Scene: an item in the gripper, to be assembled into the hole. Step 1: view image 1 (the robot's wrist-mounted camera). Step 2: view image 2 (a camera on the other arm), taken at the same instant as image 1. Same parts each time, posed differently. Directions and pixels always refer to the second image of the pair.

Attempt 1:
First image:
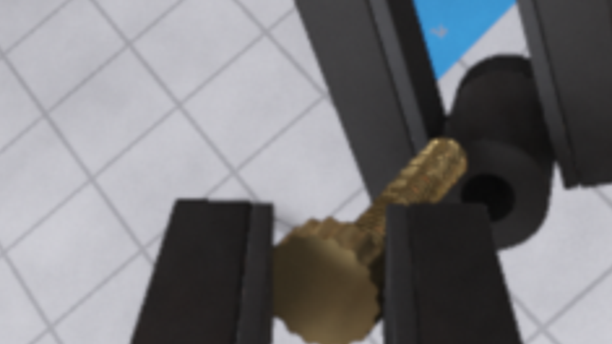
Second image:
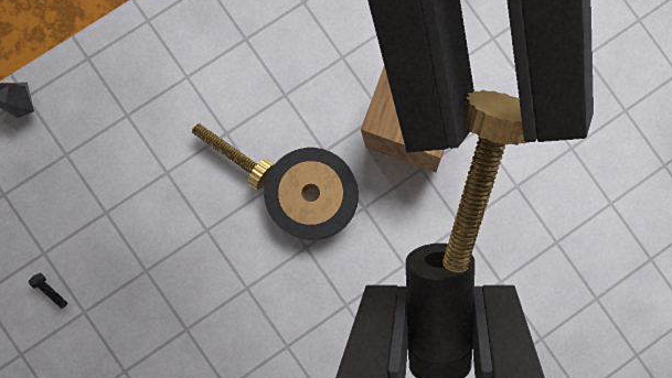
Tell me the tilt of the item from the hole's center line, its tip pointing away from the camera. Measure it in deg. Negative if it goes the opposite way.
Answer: 4
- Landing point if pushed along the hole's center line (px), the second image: (454, 277)

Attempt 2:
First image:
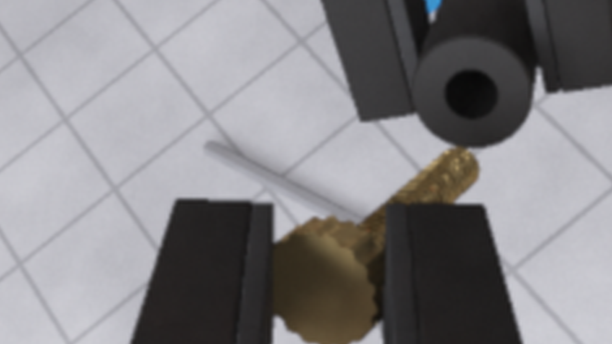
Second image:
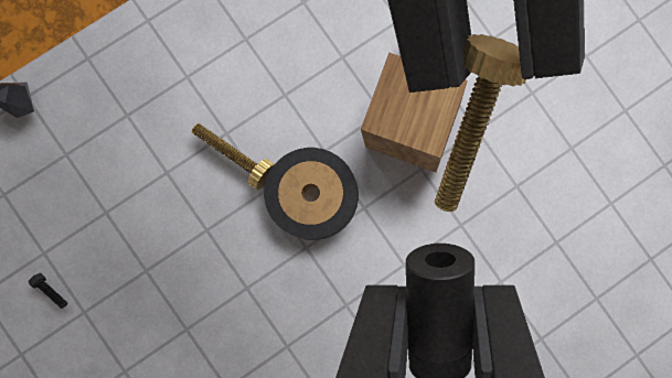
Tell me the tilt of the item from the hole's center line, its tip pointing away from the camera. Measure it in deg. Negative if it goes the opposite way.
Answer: 6
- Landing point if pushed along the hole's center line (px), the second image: (445, 248)

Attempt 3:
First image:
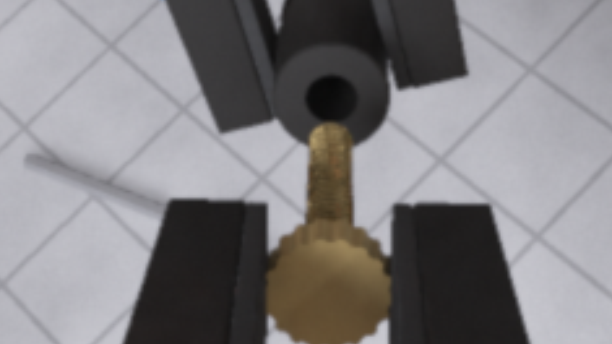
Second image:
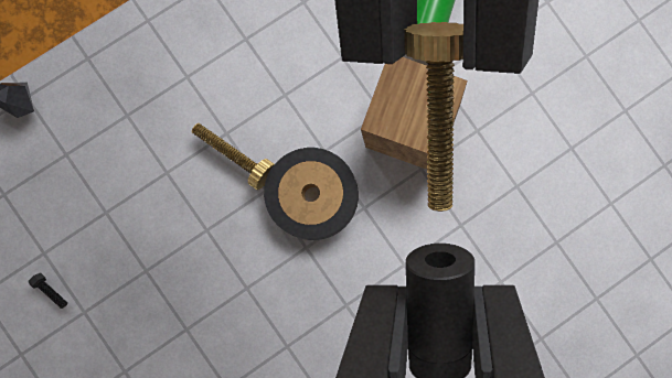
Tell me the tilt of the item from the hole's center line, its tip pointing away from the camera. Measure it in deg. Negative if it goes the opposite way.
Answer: 0
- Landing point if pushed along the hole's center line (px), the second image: (440, 259)

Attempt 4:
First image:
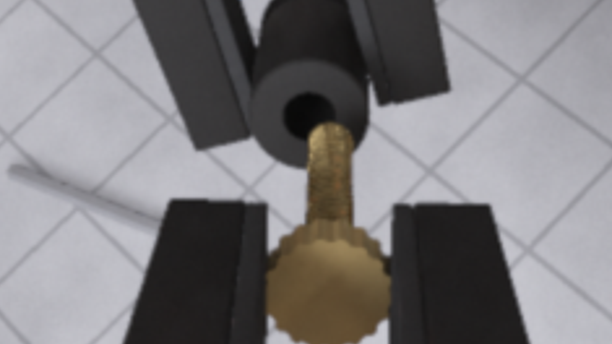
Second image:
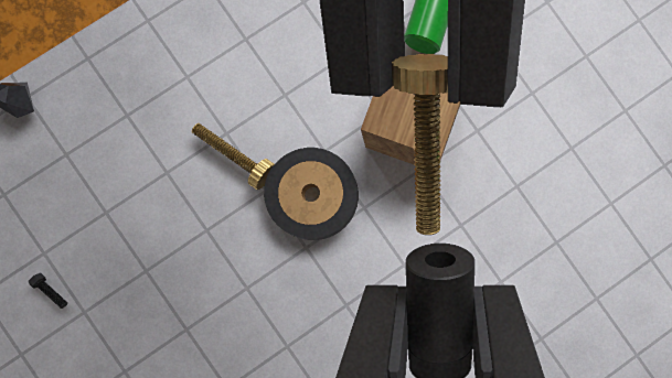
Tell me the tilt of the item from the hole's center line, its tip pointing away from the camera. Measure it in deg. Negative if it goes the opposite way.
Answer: 0
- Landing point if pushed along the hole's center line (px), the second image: (428, 257)

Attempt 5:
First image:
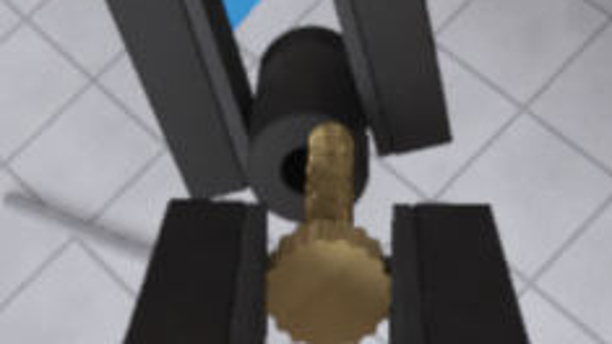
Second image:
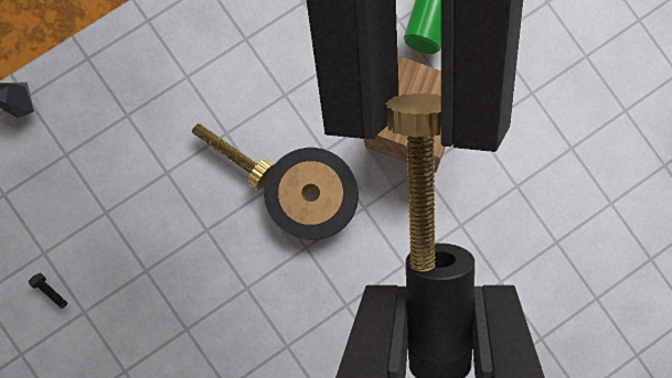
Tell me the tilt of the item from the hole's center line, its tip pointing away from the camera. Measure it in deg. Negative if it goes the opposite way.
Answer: 0
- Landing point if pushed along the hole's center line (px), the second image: (422, 267)

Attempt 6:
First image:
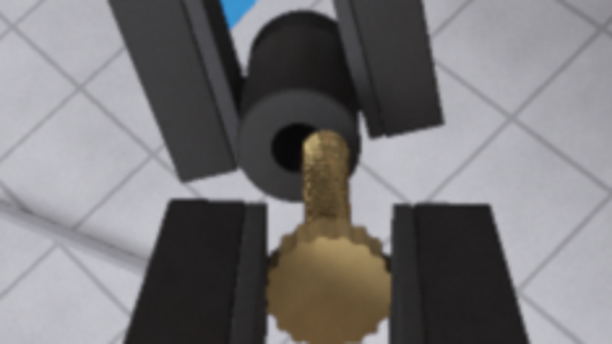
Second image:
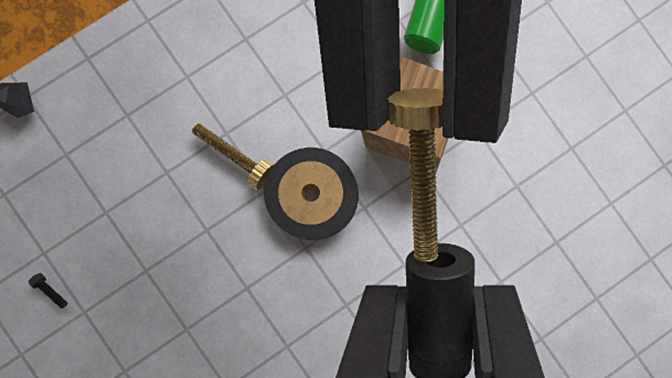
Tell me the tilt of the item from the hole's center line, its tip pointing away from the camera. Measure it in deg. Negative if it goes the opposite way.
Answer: 0
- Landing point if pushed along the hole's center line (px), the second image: (426, 257)
